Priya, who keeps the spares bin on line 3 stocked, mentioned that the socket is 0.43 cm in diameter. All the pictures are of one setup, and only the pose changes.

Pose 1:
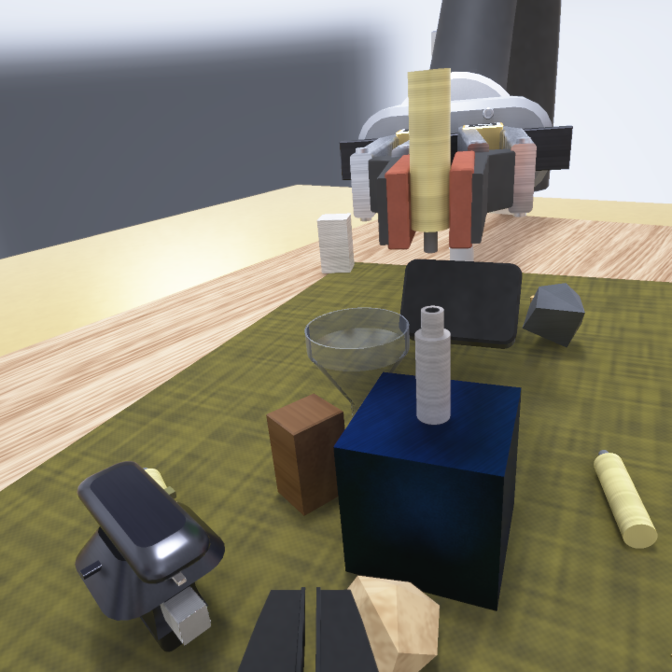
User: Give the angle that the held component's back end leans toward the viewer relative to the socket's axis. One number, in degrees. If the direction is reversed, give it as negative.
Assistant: 0
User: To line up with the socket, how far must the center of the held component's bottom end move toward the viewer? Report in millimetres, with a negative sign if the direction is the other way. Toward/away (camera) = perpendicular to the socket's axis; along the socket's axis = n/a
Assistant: -1.9
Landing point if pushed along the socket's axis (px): (431, 312)
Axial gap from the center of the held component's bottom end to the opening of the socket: 19.3 mm

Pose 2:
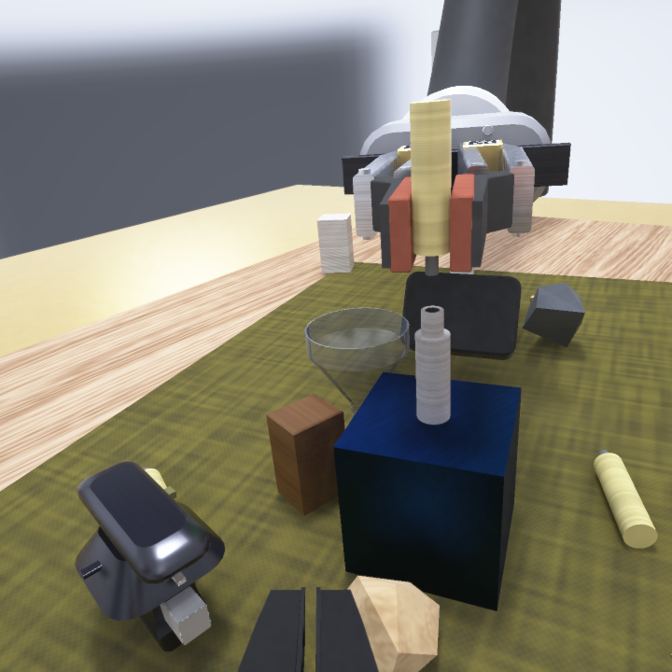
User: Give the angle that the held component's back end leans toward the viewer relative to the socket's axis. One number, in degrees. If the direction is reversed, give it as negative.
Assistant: 0
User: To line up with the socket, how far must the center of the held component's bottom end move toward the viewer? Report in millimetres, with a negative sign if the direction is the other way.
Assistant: 0.0
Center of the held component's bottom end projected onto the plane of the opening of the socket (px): (432, 309)
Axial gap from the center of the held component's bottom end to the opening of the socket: 11.8 mm

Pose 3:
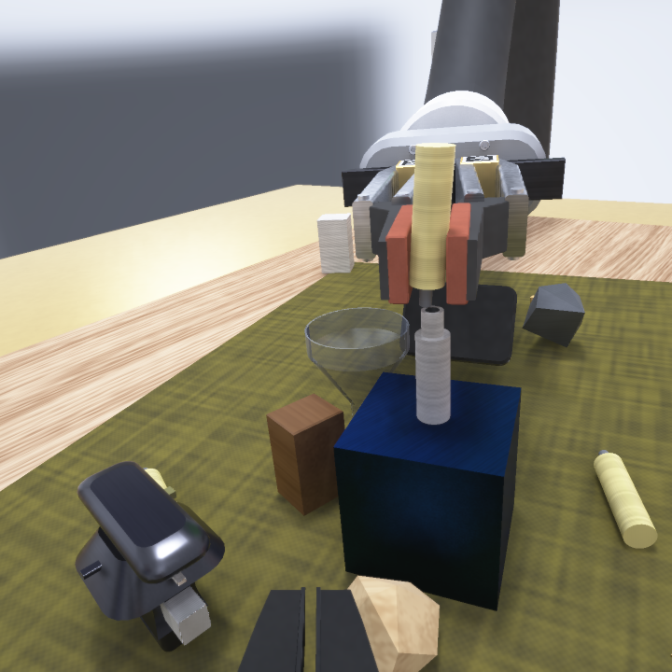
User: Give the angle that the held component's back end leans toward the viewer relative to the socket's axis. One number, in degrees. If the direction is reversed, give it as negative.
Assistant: 0
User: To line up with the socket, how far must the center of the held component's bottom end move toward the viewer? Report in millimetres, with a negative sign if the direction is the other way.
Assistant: 3.6
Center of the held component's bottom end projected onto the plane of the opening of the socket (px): (425, 305)
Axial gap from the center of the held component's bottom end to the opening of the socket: 0.3 mm

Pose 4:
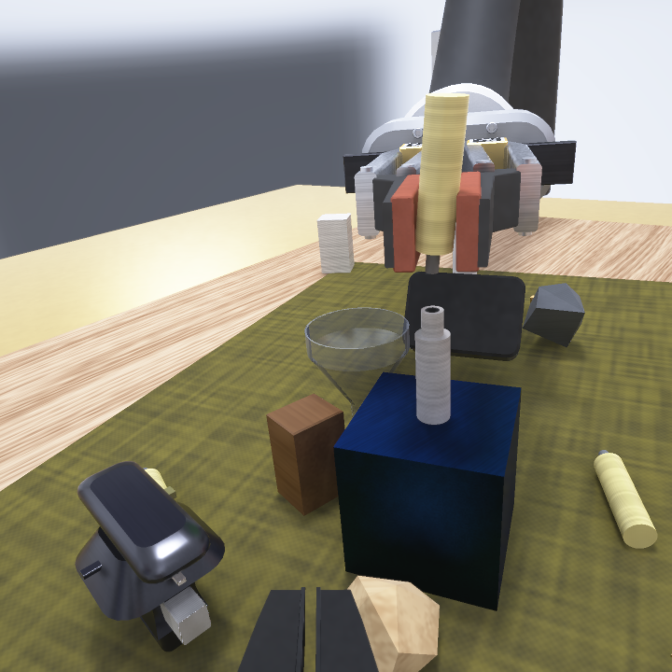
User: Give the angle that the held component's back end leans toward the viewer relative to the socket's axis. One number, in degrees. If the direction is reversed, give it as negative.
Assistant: 4
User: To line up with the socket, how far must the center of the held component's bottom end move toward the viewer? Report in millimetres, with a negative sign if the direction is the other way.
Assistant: -2.9
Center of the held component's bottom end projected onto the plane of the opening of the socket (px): (432, 313)
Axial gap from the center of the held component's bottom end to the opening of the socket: 13.4 mm

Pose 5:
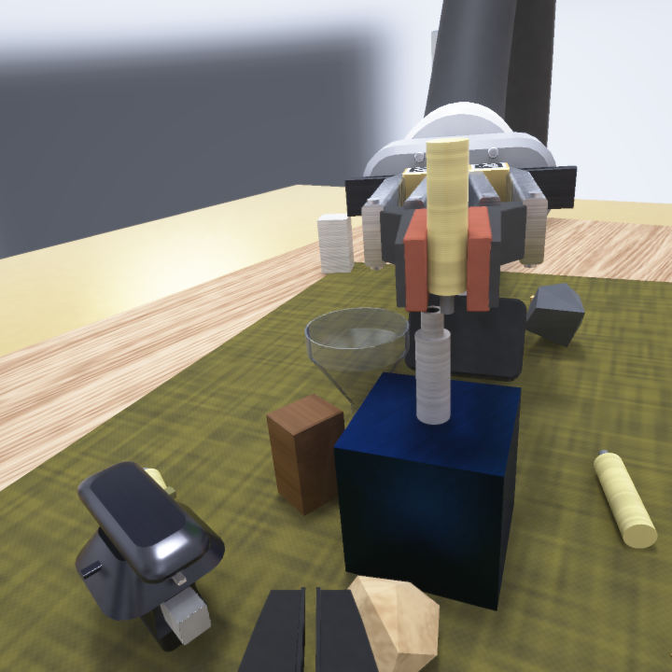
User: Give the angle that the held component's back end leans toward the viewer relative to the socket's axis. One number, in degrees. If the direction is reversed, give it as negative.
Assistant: 0
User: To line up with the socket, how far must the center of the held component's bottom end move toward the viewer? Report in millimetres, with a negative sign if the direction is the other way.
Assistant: -7.4
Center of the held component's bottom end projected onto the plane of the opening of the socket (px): (447, 318)
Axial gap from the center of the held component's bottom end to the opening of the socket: 2.2 mm

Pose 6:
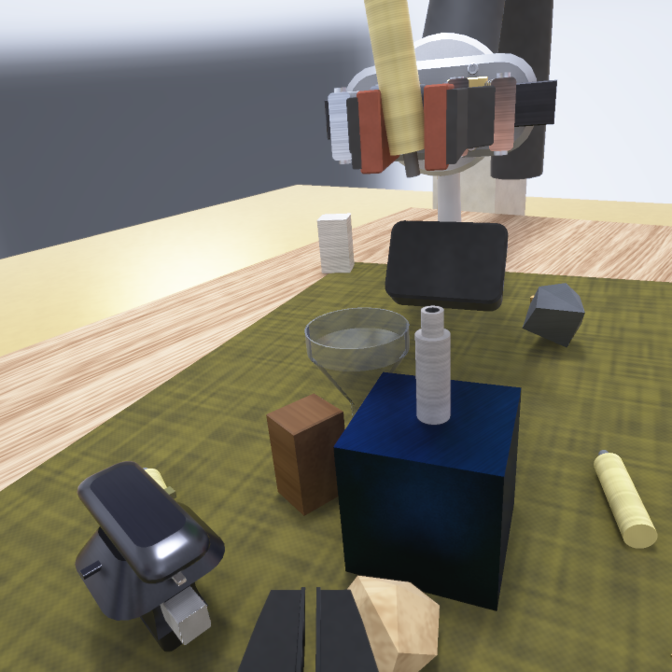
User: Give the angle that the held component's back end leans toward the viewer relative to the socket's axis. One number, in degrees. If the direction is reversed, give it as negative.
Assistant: -1
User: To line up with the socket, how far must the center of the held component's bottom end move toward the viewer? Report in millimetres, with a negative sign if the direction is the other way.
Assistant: 4.2
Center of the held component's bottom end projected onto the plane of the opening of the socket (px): (416, 305)
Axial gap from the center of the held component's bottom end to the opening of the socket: 40.3 mm

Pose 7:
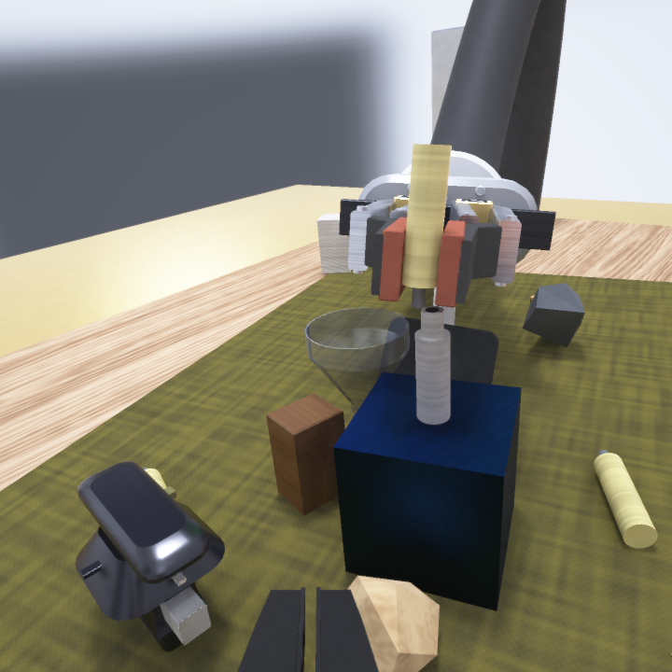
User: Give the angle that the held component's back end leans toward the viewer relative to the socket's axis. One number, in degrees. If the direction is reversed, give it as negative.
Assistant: -7
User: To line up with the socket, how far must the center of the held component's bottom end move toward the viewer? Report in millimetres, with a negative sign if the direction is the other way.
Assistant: 2.1
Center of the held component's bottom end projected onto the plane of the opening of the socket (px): (417, 307)
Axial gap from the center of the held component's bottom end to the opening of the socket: 0.5 mm

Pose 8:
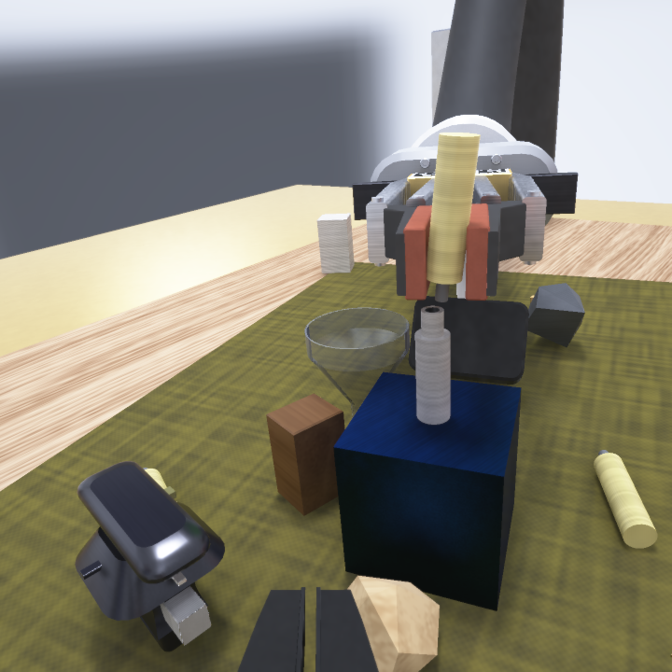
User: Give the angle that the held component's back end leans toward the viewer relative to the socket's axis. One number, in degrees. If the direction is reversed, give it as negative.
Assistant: 1
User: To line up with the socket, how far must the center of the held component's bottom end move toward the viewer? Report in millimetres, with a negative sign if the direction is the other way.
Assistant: 0.6
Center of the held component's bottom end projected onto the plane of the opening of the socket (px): (441, 309)
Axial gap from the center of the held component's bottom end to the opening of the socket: 3.0 mm
